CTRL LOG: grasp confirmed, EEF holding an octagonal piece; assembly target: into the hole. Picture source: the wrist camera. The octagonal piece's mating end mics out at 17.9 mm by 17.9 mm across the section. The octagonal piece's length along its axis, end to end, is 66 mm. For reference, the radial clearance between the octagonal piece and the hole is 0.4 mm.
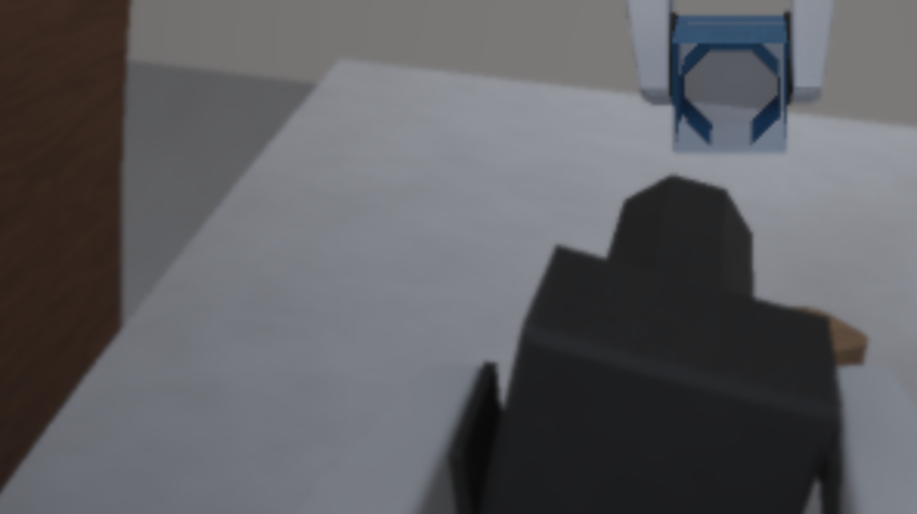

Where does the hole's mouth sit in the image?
(730, 98)

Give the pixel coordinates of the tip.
(681, 240)

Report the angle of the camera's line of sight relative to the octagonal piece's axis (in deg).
20°

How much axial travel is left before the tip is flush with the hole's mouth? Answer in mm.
67.2 mm

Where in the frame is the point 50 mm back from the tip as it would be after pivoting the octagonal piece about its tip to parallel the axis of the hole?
(658, 440)

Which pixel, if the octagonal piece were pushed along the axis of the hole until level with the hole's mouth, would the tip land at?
(699, 98)

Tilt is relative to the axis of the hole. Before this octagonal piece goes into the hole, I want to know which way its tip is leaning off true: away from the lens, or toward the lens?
Away from the lens

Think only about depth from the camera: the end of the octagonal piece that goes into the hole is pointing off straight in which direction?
Away from the camera
